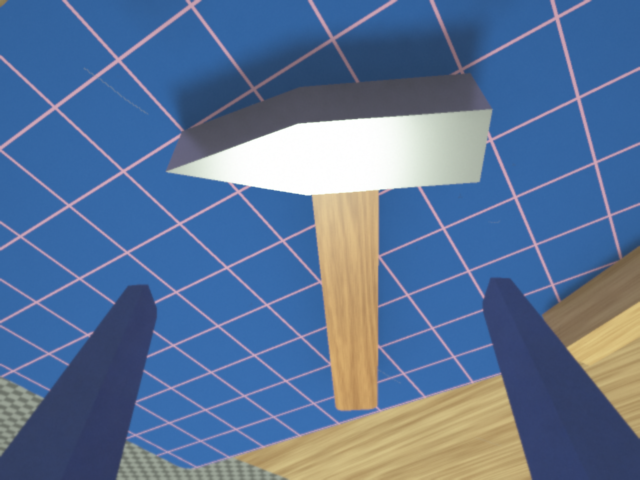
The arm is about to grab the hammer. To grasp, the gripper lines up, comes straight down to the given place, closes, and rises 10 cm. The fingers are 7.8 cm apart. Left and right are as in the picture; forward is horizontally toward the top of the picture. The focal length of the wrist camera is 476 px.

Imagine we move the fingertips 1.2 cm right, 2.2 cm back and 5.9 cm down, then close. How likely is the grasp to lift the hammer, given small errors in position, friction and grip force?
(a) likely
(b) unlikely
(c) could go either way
a

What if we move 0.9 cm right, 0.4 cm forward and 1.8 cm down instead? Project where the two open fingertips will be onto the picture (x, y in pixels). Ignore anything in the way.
(203, 234) and (507, 228)

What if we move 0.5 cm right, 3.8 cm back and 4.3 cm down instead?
(221, 275) and (440, 271)

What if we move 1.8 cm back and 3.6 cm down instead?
(194, 246) and (441, 242)

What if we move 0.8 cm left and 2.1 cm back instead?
(140, 349) and (437, 344)
